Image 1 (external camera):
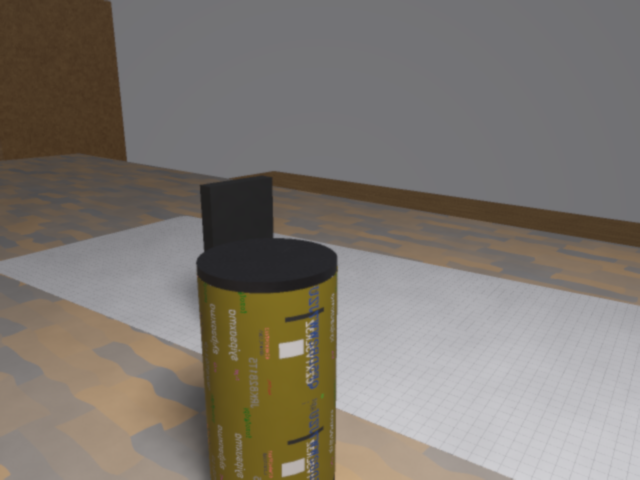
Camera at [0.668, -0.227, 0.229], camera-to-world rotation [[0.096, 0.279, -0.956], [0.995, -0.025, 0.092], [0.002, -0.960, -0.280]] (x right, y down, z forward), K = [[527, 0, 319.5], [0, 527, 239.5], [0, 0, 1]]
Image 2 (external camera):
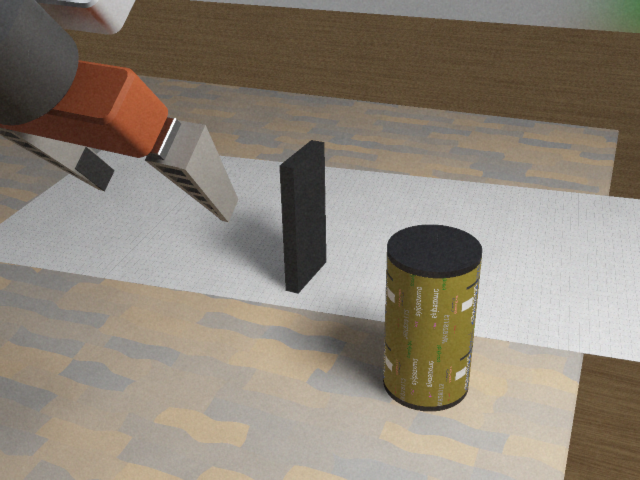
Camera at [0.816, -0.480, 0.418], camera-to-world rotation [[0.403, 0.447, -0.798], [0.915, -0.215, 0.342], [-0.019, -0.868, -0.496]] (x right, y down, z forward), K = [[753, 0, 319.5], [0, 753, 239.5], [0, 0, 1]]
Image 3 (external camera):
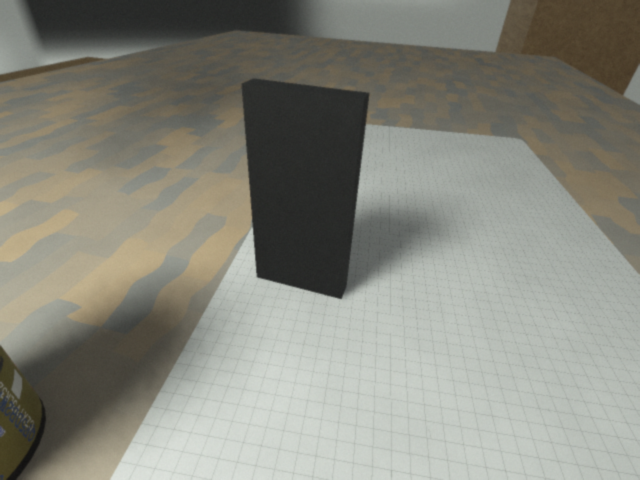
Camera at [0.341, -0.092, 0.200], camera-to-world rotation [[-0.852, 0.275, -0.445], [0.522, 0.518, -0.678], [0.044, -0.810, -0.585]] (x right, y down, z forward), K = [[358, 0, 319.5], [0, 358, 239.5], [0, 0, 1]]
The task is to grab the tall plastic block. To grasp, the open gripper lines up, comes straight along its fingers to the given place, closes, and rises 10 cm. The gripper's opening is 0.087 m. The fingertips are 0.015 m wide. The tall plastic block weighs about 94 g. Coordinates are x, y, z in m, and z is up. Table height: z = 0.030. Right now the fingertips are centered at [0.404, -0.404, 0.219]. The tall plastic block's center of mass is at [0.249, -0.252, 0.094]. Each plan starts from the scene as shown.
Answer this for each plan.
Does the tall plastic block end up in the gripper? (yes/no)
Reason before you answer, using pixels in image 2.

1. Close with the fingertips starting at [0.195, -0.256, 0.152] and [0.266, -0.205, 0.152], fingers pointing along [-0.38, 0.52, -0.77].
Open fingertips: [276, 139] and [359, 156]
Their height above the table: 0.122 m
Way in: clear.
The fingers overlap it by 0.014 m from their tips.
Width at the pads: 0.014 m
Once gripped, the pads press on it head-on.
Weight: about 94 g
Center of mass: [304, 217]
The pads can hold that.
Answer: yes

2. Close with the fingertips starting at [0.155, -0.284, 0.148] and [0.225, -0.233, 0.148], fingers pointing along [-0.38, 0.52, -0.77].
Open fingertips: [235, 133] and [312, 149]
Their height above the table: 0.118 m
Way in: a finger hits the tall plastic block at [306, 147].
Answer: no

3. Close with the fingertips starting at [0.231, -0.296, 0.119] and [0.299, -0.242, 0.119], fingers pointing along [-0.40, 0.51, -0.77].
Open fingertips: [251, 194] and [337, 213]
Their height above the table: 0.089 m
Way in: clear.
The fingers overlap it by 0.020 m from their tips.
Width at the pads: 0.013 m
Once gripped, the pads press on it head-on.
Weight: about 94 g
Center of mass: [304, 217]
The pads can hold that.
Answer: yes
